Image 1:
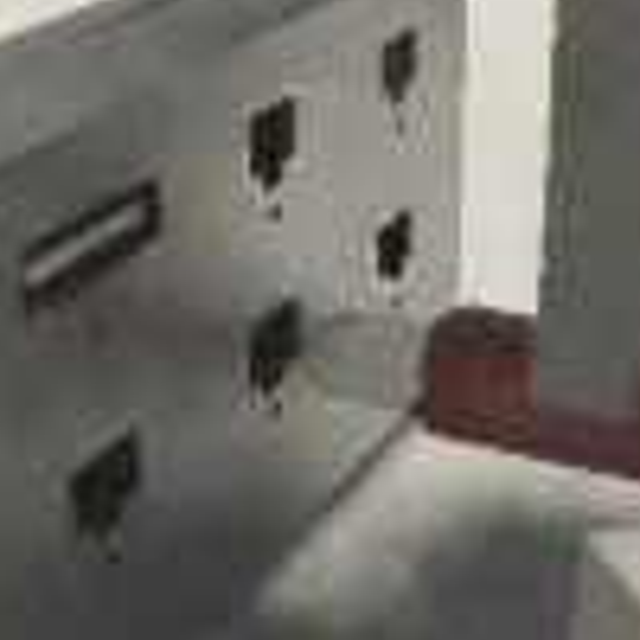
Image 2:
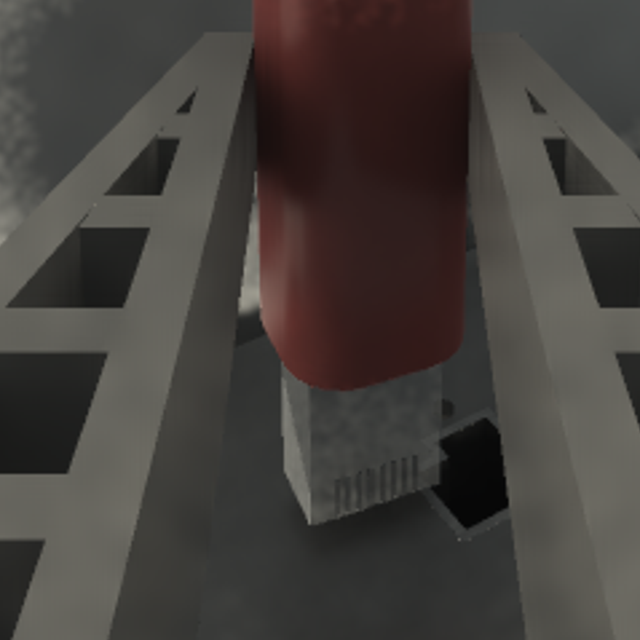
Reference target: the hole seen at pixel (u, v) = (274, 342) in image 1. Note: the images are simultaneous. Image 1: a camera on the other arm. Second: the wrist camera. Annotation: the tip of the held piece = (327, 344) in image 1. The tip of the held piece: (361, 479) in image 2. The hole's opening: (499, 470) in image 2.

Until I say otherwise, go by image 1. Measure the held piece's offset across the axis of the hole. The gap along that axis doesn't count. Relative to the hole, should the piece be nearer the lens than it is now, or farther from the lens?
Nearer

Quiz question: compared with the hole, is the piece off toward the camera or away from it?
Away from it

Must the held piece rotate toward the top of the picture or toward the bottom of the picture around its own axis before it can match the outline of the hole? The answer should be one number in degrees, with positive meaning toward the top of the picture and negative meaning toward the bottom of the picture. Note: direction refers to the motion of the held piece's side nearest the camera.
-8

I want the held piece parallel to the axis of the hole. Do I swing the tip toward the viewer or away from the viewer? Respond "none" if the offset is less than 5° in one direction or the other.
none

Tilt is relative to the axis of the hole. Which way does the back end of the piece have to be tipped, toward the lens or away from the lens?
Away from the lens

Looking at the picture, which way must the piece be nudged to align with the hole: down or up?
Down
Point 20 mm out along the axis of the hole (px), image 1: (440, 375)
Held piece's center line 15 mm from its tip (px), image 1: (443, 367)
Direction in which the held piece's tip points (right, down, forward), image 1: [-0.82, -0.16, 0.54]
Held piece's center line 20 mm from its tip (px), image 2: (361, 274)
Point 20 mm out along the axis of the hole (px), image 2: (497, 272)
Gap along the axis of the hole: 1.5 mm
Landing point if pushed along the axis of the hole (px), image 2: (362, 493)
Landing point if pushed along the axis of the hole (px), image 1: (316, 342)

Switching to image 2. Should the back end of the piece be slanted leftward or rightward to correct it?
It should be slanted leftward.
